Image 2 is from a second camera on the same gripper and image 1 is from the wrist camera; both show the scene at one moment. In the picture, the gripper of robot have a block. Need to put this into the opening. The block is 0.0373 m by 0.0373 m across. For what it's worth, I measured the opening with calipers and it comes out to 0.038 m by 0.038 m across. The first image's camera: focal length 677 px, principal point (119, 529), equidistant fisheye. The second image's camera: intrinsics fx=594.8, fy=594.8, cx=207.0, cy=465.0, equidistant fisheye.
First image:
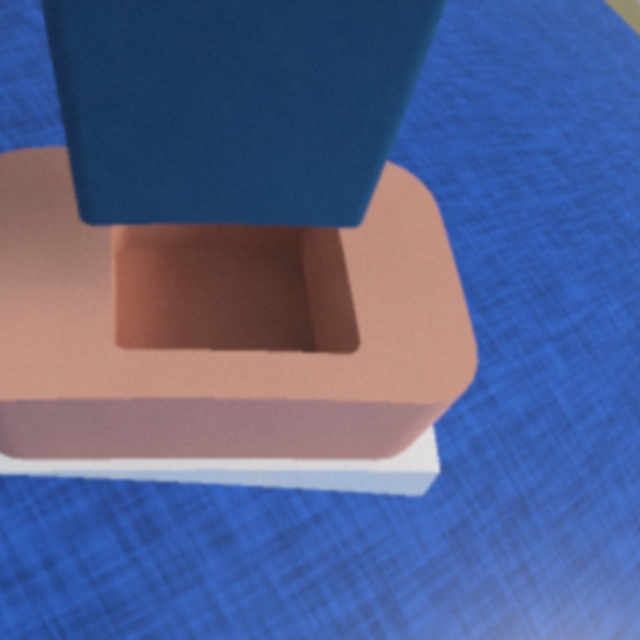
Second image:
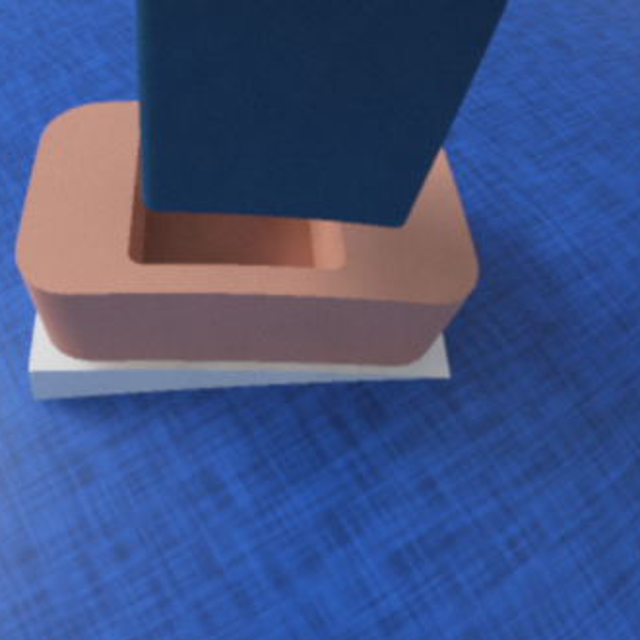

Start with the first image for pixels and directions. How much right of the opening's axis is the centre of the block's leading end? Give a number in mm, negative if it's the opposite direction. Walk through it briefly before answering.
Leading end at (214, 126), opening at (230, 249)
Gap along the axis ≈ 20.1 mm
Pushed straight in, it lands at (203, 215)
Its miss has a component of 32.7 px left
Scale that way ≈ 6.18 px/mm
Offset = 32.7 / 6.18 = 5.3 mm
=> -5.3
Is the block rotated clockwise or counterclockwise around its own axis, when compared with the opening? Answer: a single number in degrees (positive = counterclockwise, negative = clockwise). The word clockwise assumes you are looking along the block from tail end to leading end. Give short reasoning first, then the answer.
Across its leading end, its midline runs from (81, 129) to (342, 132)
Matched to the opening, that would run from (81, 129) to (342, 132)
So it's rolled about 0°
=> 0
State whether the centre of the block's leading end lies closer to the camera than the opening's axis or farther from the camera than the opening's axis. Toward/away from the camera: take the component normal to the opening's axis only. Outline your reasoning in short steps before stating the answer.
The first image: leading end at (214, 126), opening at (230, 249)
The second image: leading end at (270, 133), opening at (235, 186)
Let g be the gap along the axis, d the offset away from the first image's camera, and s the offset to the right in the first image
s ≈ -5.3 mm
In the first image it looks 17.5 mm out along the axis: 0.63 g + 0.78 d + 0.03 s = 17.5
In the second image it looks 9.1 mm out along the axis: 0.7 g - 0.71 d + 0.07 s = 9.1
Solving: g = 20.1 mm, d = 6.4 mm
=> Farther
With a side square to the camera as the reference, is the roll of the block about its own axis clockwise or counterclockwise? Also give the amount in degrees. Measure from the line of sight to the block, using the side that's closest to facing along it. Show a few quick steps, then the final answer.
Across its leading end, its midline runs from (81, 129) to (342, 132)
Square to the camera, that would run from (83, 118) to (344, 144)
So it's rolled about 7° counterclockwise
=> 7 degrees counterclockwise
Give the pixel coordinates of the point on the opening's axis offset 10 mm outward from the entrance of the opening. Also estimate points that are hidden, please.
(238, 209)
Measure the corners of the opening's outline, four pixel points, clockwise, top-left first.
(112, 166), (326, 174), (362, 355), (111, 350)
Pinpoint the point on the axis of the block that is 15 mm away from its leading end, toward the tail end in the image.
(220, 45)
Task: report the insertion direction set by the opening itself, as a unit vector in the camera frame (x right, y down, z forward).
[0.02, 0.25, 0.97]
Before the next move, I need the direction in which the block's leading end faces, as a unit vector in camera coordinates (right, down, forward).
[0.06, 0.22, 0.97]
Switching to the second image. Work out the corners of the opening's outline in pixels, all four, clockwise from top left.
(140, 122), (323, 128), (347, 270), (127, 264)
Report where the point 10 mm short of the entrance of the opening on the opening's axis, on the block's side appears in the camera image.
(239, 148)
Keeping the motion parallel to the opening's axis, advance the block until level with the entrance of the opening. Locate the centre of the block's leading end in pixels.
(258, 215)
